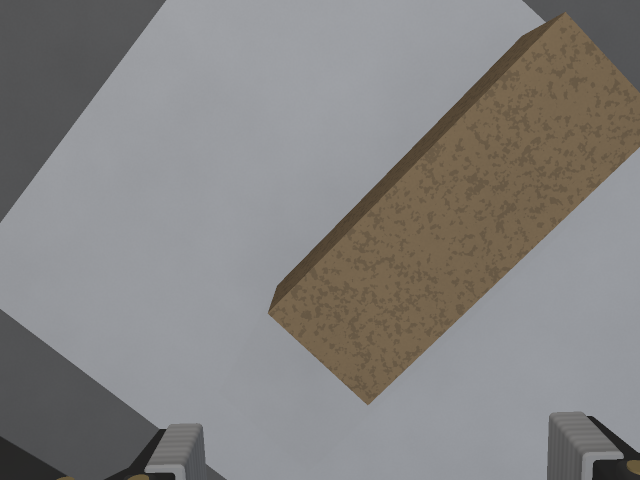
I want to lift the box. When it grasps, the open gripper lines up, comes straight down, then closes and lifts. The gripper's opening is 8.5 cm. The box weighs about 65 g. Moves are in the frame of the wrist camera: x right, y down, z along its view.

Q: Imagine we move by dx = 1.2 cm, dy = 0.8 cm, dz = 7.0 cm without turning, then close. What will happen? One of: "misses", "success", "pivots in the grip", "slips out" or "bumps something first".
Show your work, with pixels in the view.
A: Open fingertips: (276, 413) and (503, 406)
Their height above the table: 2.8 cm
Way in: clear.
The fingers overlap it by 1.0 cm from their tips.
They meet a corner or a slope.
That's too steep for friction to hold.
Answer: slips out
